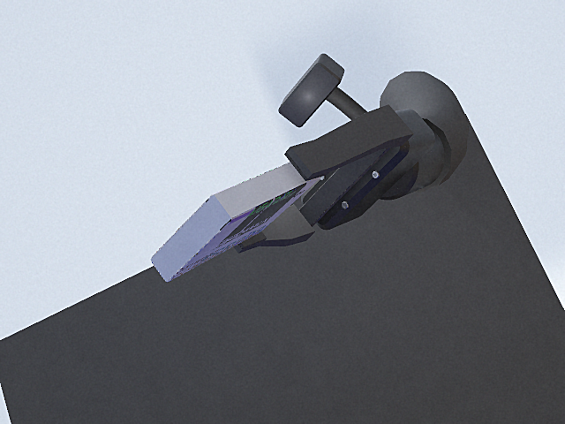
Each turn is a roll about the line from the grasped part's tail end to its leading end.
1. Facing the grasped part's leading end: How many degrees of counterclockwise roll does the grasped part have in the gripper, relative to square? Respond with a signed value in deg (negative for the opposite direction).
-4
